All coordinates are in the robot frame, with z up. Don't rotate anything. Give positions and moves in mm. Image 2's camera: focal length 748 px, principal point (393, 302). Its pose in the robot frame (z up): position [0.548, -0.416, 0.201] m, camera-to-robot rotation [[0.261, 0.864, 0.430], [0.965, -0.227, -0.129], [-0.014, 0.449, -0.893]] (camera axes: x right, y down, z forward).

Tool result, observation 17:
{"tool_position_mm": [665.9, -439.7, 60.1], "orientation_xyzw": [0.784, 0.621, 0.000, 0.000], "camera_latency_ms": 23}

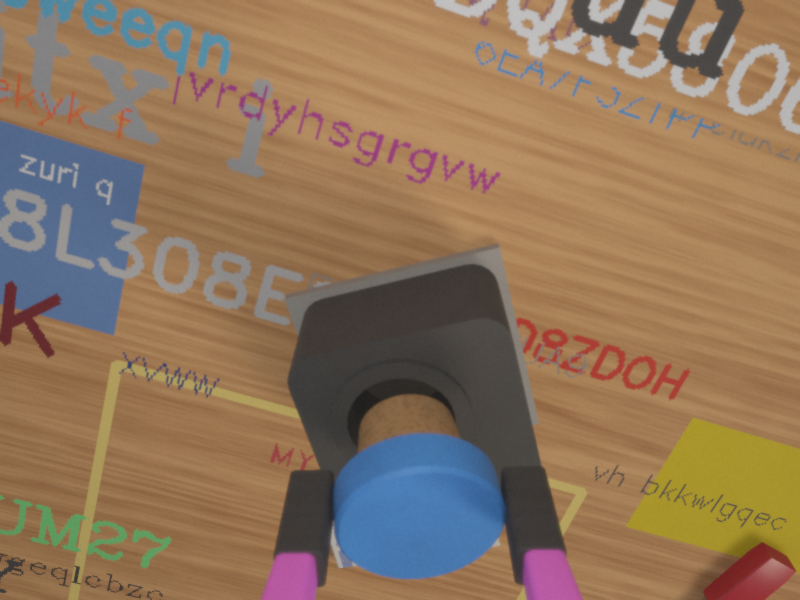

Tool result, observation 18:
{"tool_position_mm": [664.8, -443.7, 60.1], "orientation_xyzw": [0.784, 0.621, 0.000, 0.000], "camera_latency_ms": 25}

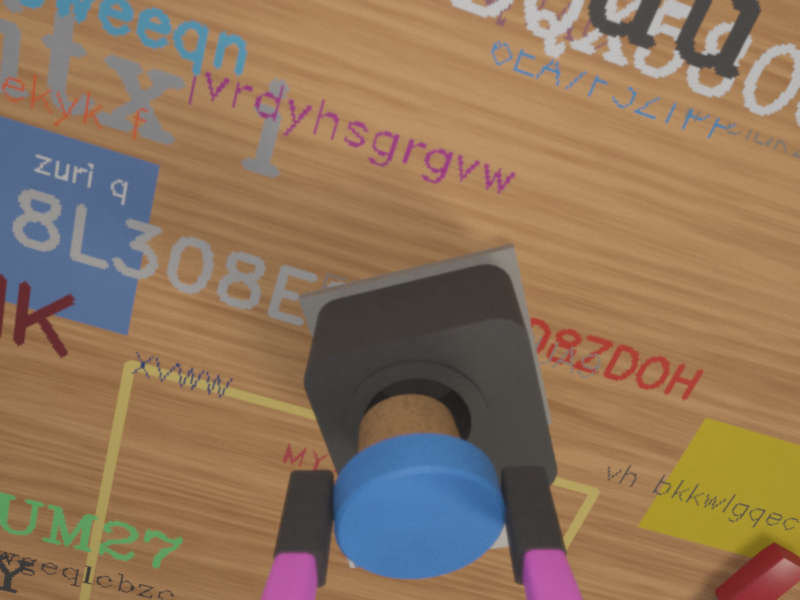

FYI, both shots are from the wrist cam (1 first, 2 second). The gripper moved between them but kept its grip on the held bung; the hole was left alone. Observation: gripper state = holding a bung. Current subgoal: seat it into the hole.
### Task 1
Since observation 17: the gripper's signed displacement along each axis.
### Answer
[-1.1, -4.0, 0.0]
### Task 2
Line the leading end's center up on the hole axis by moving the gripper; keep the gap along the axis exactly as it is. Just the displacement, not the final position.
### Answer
[0.6, 2.7, 0.0]
